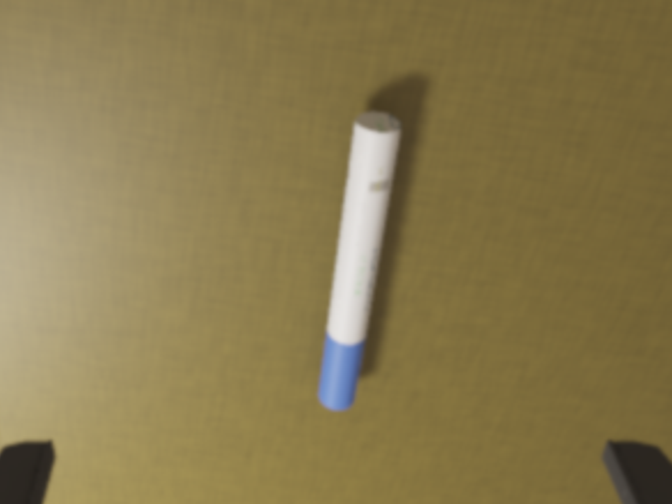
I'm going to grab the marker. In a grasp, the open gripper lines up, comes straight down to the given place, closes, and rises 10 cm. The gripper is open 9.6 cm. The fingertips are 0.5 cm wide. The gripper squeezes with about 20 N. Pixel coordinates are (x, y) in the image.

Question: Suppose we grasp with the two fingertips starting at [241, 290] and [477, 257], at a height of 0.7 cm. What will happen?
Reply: It's held firmly, and lifts cleanly.
